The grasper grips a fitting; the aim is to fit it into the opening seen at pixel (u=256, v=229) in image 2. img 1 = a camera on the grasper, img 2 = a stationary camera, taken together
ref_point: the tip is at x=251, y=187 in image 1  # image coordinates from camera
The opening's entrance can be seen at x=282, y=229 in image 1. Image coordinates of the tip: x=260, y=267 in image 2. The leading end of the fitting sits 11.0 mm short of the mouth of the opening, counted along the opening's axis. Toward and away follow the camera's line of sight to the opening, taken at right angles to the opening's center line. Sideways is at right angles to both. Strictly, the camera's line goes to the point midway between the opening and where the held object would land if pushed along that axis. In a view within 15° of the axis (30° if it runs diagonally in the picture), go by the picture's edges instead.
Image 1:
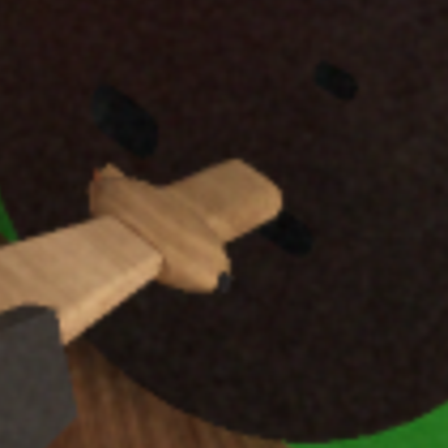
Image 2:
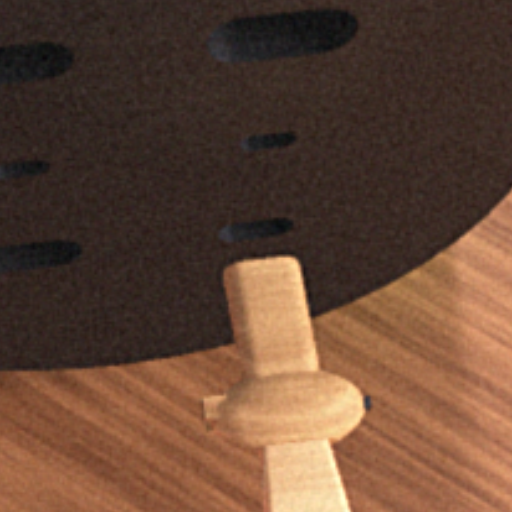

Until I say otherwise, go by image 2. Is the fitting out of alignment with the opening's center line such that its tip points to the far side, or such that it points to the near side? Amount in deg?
Near side, 3 degrees

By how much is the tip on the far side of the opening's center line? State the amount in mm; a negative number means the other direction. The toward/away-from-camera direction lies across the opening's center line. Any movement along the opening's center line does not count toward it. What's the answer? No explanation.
-9

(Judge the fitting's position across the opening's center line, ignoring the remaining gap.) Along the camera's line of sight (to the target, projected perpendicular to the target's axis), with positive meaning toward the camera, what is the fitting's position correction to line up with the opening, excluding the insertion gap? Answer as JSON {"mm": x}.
{"mm": -9}

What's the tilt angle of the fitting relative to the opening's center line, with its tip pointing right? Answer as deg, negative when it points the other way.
1

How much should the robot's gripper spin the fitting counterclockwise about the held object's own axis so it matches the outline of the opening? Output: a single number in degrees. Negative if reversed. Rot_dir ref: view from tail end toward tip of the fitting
1

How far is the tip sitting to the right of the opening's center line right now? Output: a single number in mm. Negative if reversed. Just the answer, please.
0
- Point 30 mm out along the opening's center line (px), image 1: x=171, y=283
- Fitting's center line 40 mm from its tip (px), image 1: x=67, y=276
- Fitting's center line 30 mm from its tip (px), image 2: x=296, y=460
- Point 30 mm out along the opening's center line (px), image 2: x=291, y=407
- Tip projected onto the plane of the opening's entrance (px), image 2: x=247, y=202
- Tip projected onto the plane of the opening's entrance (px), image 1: x=289, y=173

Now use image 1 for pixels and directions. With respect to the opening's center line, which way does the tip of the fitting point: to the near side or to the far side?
Near side

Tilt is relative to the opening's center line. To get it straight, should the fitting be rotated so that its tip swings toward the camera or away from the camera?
Away from the camera
